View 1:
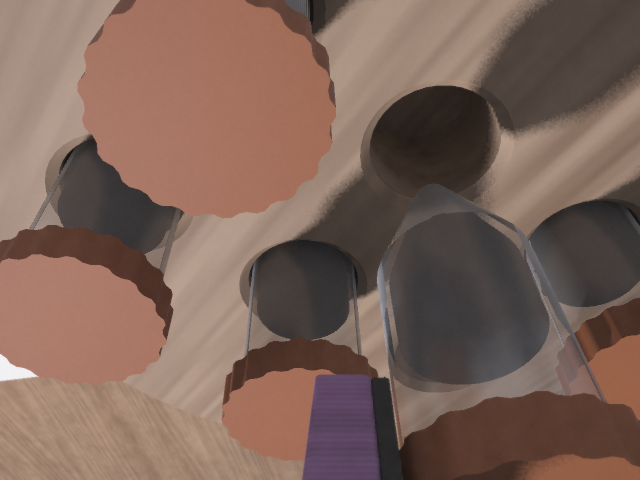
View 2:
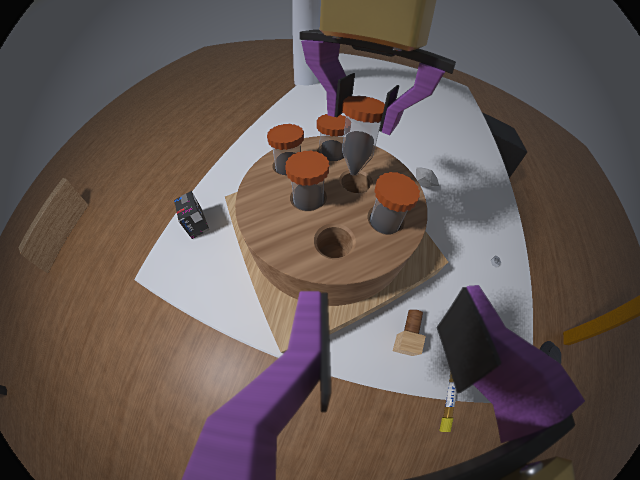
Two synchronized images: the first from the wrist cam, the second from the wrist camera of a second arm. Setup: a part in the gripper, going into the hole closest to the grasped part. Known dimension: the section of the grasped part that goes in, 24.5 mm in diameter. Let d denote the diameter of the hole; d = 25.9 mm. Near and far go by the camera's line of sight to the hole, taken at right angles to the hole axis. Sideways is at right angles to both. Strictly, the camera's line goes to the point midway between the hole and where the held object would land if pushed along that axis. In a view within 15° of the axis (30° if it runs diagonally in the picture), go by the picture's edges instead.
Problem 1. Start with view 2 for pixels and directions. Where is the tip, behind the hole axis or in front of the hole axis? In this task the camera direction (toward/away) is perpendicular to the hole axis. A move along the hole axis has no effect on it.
in front
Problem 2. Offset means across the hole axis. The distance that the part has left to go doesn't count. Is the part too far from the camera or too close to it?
Too close to the camera, by 3 mm.
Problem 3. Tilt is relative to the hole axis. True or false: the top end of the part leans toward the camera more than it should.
False
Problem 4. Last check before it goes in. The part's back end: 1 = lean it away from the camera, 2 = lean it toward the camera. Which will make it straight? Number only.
2
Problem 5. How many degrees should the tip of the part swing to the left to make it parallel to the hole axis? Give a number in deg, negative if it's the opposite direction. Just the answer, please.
-1
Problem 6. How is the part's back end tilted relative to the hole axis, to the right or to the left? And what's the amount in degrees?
right, 1°
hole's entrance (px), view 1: (436, 151)
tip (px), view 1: (431, 197)
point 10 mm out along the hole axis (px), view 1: (445, 180)
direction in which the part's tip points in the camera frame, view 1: [-0.02, -0.61, 0.79]
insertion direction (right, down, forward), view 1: [-0.02, -0.64, 0.77]
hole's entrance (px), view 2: (356, 180)
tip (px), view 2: (353, 173)
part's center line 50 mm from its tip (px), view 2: (363, 120)
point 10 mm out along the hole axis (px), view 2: (357, 172)
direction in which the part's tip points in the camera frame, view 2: [-0.05, 0.55, 0.83]
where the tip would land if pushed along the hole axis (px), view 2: (352, 182)
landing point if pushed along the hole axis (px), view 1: (423, 166)
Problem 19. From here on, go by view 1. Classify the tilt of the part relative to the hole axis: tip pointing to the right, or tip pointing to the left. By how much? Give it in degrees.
left, 1°
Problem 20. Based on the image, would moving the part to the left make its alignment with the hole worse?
Yes
